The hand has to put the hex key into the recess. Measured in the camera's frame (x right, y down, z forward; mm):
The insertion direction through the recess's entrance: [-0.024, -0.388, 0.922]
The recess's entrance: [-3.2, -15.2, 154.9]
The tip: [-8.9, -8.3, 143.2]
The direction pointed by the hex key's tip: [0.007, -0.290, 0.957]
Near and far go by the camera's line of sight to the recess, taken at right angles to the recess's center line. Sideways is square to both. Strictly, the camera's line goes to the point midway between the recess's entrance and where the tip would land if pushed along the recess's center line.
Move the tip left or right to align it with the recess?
right
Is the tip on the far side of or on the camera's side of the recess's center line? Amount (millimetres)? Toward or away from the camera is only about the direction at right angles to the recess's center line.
far side, 2 mm
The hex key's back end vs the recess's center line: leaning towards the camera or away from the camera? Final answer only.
towards
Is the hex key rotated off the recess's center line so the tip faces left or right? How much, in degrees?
right, 2 deg
